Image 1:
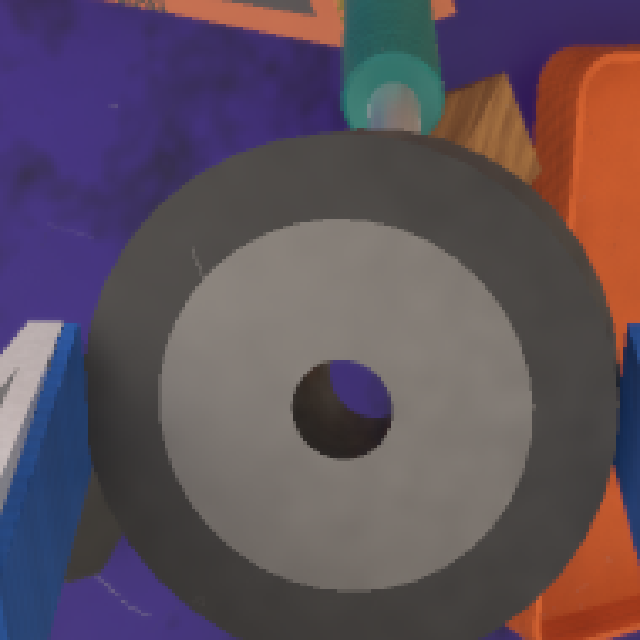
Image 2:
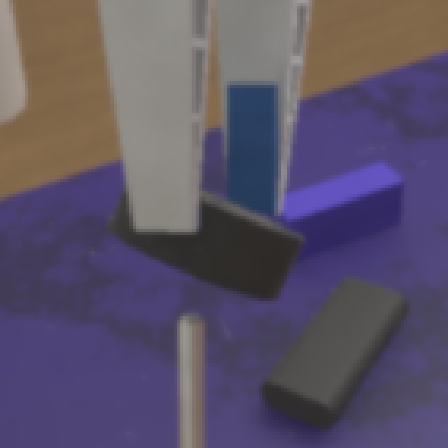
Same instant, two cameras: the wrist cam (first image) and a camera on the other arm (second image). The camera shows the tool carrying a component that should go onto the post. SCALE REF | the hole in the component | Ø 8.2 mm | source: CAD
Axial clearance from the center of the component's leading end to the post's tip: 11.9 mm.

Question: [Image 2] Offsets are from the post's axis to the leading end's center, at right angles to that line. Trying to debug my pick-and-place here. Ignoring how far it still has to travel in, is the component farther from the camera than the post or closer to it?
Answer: Farther

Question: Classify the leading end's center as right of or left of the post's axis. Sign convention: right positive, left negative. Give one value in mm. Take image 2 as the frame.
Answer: +0.1

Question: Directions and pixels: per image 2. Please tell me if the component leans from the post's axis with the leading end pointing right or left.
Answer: Left

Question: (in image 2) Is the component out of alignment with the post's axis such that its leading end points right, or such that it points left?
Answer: Left

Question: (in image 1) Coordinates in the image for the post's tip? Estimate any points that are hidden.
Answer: [404, 295]

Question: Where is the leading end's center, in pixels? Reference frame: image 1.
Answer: [374, 373]

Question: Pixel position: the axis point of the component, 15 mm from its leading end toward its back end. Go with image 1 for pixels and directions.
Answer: [344, 407]

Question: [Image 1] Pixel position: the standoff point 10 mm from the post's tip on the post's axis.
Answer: [407, 348]

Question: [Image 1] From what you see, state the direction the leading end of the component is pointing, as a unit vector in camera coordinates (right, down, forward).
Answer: [0.18, -0.20, 0.96]

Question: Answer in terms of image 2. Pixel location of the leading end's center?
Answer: [192, 264]

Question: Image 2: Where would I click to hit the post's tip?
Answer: [192, 316]

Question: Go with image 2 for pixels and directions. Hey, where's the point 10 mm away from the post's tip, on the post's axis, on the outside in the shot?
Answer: [192, 274]

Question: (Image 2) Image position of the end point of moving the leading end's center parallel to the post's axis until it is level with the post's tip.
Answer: [192, 314]

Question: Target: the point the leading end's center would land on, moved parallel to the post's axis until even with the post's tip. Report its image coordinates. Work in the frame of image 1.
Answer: [373, 308]
